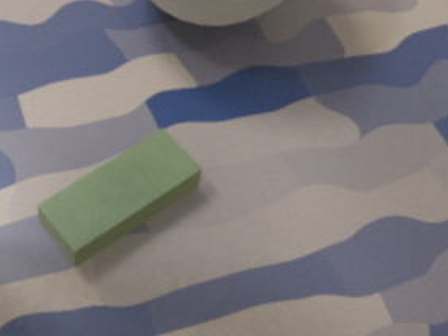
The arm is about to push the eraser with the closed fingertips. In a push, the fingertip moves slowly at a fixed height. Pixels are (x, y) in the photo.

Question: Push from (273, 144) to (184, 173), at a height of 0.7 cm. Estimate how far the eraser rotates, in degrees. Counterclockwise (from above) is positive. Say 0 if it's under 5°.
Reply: 0
